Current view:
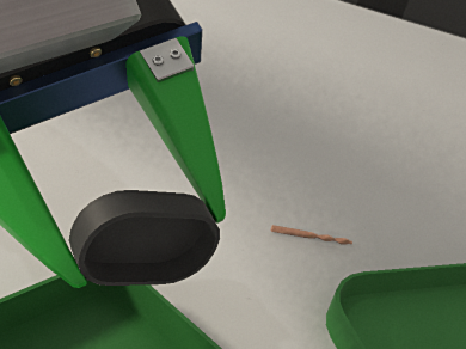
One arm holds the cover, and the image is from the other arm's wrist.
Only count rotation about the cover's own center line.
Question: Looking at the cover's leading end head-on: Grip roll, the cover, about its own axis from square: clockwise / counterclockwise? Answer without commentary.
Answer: clockwise
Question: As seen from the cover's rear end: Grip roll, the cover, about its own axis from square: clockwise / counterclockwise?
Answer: counterclockwise
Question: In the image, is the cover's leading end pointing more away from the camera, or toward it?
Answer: toward
